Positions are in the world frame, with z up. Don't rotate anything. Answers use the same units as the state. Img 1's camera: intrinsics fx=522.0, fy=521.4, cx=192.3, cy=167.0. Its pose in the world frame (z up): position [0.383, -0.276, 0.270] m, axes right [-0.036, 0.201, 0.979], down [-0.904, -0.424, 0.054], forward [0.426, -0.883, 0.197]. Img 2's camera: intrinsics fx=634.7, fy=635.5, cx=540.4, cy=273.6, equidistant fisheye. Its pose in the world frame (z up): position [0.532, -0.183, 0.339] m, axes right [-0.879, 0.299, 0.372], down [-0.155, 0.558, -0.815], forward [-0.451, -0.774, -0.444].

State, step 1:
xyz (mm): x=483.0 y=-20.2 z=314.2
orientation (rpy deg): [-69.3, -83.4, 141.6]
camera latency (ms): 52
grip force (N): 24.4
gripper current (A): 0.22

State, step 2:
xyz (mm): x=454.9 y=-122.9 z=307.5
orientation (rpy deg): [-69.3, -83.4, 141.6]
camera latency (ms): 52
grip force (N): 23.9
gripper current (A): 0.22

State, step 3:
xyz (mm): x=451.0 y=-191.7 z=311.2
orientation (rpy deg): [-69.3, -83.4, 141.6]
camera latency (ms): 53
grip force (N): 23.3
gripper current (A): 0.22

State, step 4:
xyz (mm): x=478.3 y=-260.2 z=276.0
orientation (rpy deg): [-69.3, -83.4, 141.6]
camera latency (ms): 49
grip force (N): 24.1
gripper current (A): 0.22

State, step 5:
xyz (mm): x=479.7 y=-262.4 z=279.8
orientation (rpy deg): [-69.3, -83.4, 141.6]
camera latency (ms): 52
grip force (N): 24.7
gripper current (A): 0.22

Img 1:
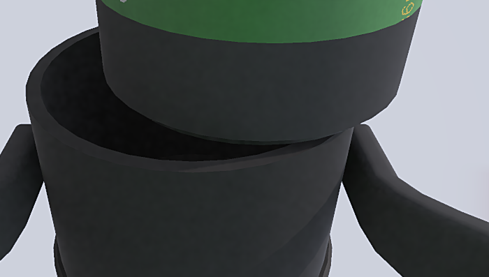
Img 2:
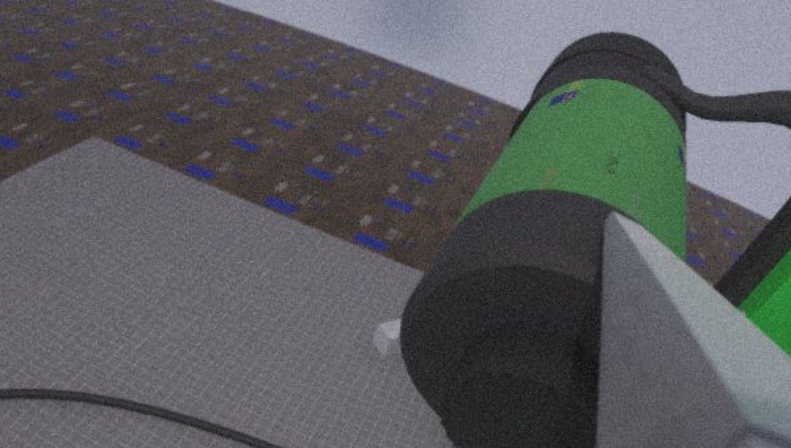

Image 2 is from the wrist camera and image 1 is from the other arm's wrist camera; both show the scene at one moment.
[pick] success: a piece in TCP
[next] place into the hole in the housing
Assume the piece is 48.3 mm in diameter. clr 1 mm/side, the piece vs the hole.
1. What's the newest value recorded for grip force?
24.7 N

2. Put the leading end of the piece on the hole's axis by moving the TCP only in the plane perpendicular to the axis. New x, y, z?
x=479.6 y=-264.1 z=270.5

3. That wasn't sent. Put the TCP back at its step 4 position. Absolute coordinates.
x=478.3 y=-260.2 z=276.0
